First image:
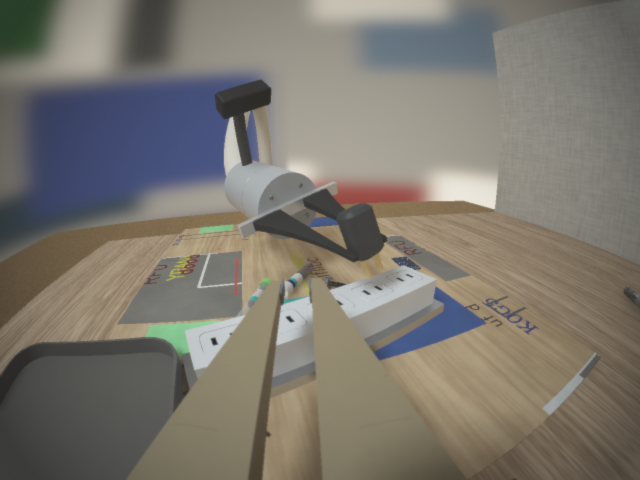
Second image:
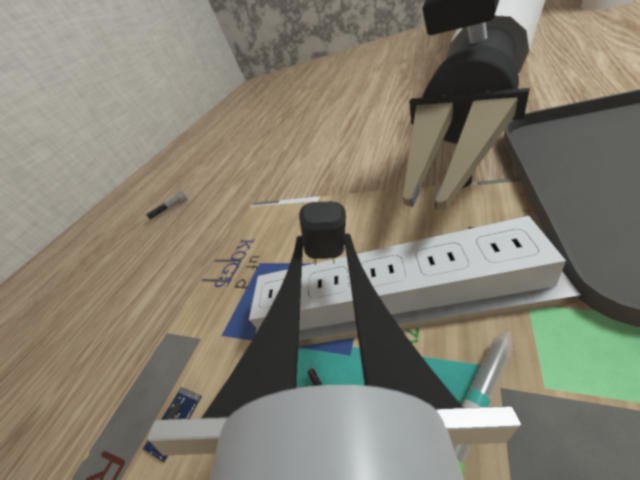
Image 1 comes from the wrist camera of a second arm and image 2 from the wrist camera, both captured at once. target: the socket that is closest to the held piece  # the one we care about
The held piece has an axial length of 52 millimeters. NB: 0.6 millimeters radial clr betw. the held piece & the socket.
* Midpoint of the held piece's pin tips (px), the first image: (374, 273)
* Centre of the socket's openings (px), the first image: (372, 290)
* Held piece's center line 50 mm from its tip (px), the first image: (353, 211)
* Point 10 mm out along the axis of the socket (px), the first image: (373, 279)
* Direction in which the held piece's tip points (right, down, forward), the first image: [0.35, 0.90, 0.26]
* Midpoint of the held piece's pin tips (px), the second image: (324, 260)
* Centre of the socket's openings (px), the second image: (327, 281)
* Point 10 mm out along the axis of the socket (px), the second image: (323, 273)
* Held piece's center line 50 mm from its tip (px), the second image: (322, 214)
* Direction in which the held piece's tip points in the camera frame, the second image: [0.04, 0.58, 0.82]
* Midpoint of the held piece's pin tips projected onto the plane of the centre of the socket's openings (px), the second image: (332, 276)
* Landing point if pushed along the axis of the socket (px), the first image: (373, 293)
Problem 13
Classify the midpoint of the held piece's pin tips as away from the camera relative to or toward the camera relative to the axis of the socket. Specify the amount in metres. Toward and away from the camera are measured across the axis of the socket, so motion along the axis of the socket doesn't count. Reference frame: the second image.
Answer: Away, 0.0032 m
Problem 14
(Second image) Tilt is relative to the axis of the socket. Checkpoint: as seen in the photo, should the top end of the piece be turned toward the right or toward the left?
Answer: left
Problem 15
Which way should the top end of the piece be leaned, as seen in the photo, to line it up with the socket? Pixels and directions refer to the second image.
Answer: Left
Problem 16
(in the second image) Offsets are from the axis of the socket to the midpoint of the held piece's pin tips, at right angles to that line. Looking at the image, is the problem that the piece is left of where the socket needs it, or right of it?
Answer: It's right of it.
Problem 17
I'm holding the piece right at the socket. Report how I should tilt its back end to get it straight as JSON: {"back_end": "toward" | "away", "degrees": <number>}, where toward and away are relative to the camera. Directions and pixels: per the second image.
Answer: {"back_end": "away", "degrees": 17}
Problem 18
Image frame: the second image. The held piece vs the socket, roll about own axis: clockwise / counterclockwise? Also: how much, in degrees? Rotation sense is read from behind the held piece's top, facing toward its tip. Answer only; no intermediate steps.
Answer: 0°
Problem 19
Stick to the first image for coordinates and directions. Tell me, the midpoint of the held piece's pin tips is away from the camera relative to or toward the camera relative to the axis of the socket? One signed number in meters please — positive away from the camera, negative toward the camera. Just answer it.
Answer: -0.0055
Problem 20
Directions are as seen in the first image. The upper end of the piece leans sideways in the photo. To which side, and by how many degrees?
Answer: Left, 20°
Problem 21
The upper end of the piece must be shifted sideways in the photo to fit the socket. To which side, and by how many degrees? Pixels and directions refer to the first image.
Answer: Right, 20°
